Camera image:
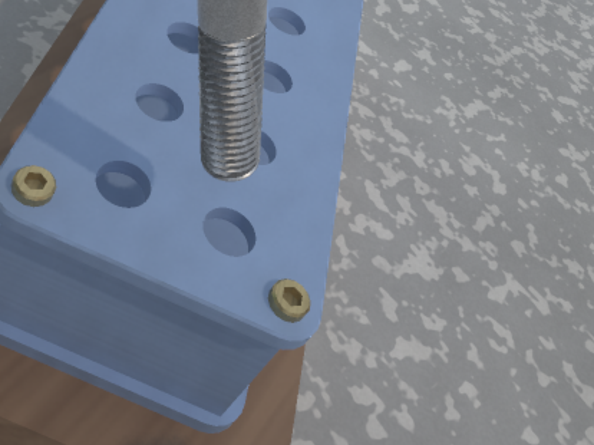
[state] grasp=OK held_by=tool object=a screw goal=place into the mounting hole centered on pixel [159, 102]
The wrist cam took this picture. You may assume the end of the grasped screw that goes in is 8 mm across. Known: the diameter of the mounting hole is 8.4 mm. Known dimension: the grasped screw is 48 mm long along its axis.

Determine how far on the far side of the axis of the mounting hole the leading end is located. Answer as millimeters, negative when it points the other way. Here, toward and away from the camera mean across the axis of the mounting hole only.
-19.6
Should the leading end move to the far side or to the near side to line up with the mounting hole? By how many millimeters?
19.6 mm to the far side
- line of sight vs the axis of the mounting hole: 47 deg
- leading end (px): [230, 160]
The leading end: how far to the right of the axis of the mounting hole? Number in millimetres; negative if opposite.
13.2
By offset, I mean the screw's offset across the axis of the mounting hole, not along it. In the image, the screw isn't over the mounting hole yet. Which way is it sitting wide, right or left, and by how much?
Right, 13.2 mm
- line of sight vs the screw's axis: 41 deg
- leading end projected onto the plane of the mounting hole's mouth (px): [191, 224]
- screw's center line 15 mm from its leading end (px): [231, 77]
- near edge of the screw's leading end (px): [221, 181]
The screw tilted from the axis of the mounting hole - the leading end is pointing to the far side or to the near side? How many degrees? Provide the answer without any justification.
7 deg to the far side
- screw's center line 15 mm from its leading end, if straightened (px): [276, 83]
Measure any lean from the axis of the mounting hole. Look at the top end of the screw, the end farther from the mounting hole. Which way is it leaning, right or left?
Left
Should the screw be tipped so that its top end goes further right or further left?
right
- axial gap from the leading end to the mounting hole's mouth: 15.0 mm
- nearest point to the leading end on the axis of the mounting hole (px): [191, 37]
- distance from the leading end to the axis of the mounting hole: 23.6 mm
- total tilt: 21 deg
